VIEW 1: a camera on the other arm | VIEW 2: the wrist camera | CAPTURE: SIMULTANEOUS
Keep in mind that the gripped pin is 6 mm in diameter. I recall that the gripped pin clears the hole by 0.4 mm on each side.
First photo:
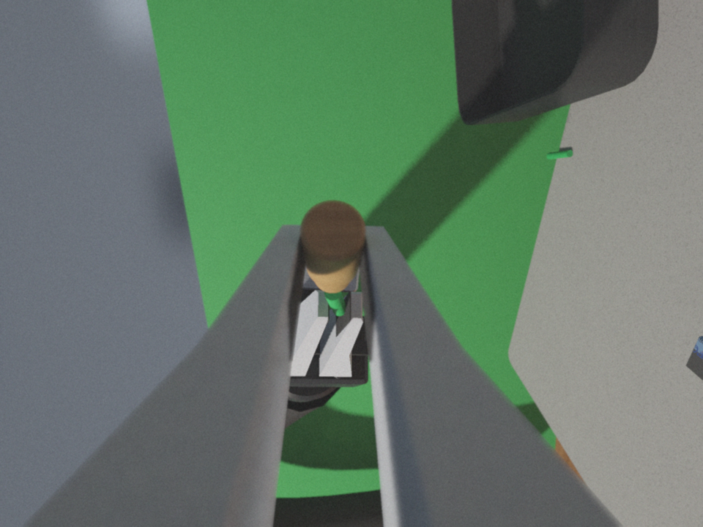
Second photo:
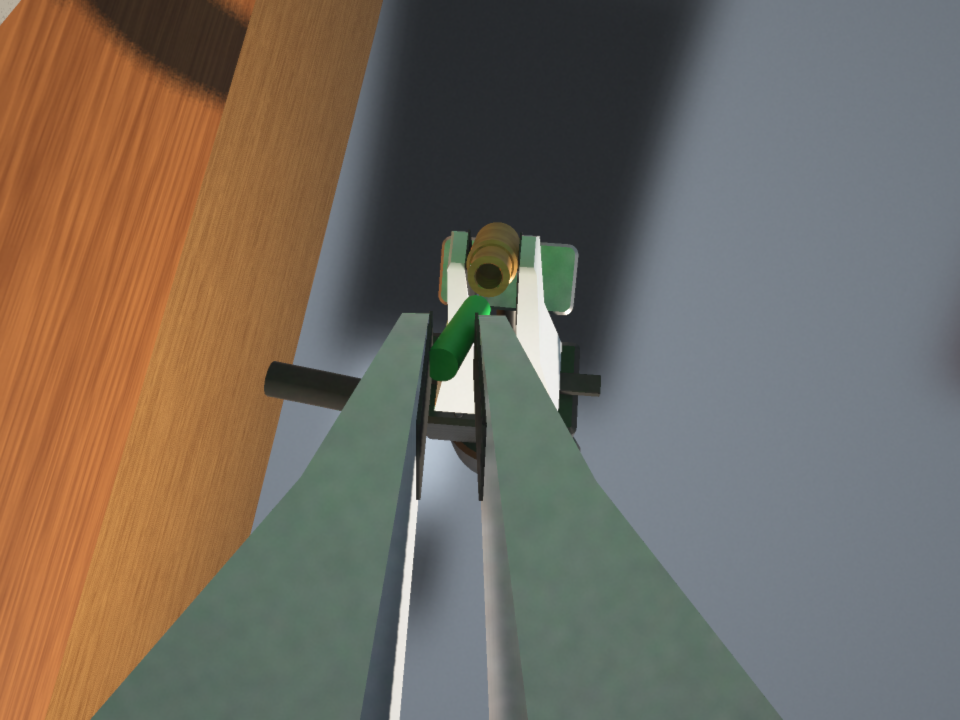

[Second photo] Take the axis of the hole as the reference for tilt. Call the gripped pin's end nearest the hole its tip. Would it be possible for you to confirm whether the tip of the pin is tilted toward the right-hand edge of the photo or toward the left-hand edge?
It is tilted toward the right-hand edge.

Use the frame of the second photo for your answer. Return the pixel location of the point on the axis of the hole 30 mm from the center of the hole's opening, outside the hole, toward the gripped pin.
x=477, y=316

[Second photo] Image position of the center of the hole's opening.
x=488, y=276

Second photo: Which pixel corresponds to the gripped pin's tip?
x=476, y=308

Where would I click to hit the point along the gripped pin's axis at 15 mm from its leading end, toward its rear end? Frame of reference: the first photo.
x=336, y=301

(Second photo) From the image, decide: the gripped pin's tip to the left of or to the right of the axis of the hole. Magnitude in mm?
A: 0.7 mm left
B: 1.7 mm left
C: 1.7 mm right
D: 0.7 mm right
A

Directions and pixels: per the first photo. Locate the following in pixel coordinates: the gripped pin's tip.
x=332, y=292

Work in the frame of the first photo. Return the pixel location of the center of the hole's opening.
x=332, y=274

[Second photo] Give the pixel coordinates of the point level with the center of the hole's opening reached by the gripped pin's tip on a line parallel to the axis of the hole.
x=488, y=267

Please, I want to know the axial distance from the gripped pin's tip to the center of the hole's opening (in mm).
32.1

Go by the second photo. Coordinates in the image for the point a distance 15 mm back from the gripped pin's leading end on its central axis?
x=460, y=334

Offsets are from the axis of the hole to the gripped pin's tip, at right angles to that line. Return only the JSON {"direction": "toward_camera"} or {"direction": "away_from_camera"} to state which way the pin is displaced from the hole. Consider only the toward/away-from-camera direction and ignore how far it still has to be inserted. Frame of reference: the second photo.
{"direction": "toward_camera"}

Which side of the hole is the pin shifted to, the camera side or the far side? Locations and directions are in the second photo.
The camera side, 2.3 mm.

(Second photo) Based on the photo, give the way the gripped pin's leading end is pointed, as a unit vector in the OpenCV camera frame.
[0.19, -0.39, 0.90]

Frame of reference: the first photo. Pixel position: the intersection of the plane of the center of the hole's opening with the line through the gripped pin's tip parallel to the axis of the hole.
x=333, y=266

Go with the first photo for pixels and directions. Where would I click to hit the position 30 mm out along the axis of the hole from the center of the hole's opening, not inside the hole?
x=332, y=297

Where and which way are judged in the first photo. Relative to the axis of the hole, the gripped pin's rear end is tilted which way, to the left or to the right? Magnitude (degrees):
5.9° right

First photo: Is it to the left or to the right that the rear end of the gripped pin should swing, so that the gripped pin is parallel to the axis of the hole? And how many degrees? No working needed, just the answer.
5.9° left
